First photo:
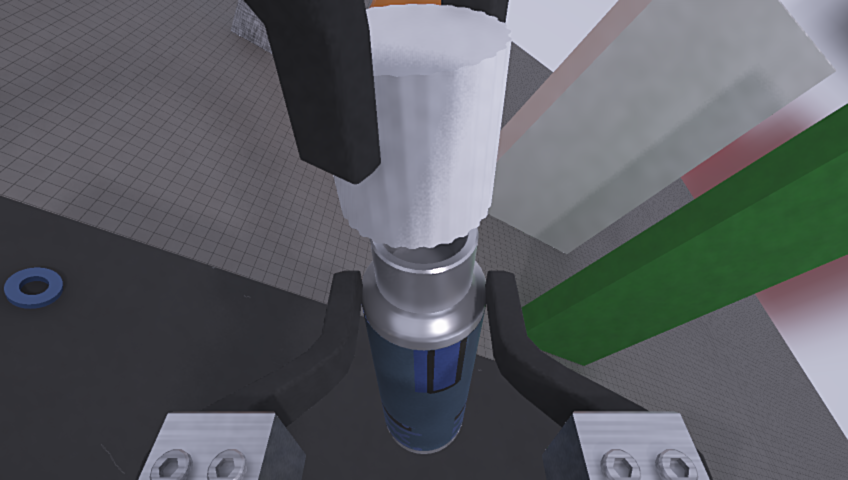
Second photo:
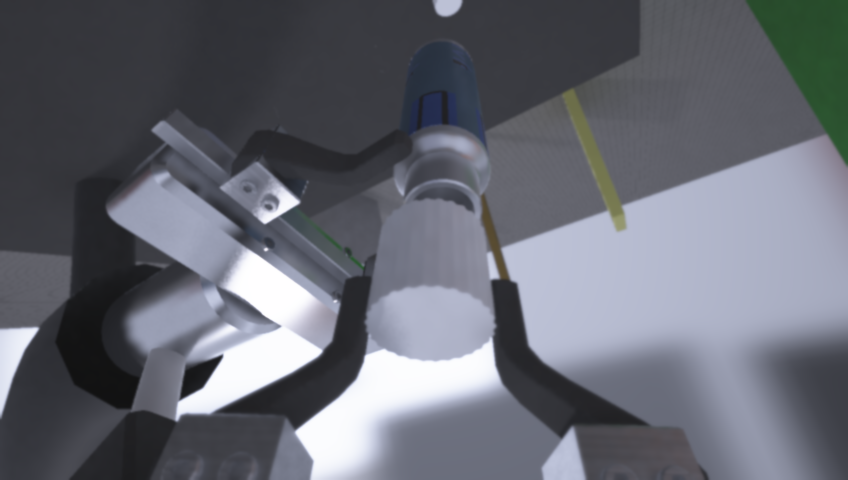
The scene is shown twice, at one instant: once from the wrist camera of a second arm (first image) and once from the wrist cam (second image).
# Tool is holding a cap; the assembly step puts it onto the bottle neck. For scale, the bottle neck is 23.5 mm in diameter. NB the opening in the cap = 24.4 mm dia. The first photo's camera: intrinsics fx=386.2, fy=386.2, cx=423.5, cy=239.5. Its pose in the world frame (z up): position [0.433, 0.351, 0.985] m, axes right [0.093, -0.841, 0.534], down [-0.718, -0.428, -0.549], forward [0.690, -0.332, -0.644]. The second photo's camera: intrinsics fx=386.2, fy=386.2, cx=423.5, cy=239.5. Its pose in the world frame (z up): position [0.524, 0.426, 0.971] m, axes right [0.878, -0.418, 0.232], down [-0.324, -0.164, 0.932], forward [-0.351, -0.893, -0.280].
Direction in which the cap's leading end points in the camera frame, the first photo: [0.03, 0.70, 0.71]
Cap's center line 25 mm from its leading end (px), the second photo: (430,316)
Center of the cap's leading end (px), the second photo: (432,240)

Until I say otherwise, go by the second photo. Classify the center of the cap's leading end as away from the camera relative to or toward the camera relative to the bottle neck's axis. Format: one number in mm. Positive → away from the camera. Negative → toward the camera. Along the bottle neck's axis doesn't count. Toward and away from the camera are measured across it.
-0.1

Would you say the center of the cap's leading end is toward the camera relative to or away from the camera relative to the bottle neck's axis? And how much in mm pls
Toward, 0.1 mm
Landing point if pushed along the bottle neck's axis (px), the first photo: (416,236)
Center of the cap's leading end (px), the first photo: (415,194)
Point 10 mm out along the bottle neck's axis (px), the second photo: (442,236)
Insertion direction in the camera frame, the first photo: [0.00, 0.69, 0.72]
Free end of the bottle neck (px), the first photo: (423,229)
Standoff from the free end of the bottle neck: 11.6 mm
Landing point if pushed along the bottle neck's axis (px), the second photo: (433,213)
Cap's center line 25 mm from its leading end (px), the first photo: (408,58)
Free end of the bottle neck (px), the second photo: (441,213)

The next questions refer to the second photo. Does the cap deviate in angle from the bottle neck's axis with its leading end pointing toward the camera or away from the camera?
Away

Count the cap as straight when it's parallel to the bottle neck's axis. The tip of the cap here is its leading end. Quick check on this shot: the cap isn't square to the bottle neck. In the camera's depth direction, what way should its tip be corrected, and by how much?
Toward the camera, 1.7°

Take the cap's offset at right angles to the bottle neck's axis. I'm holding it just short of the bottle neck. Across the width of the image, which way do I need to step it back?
To the right.

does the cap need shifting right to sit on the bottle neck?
yes
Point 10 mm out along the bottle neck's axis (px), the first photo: (423,193)
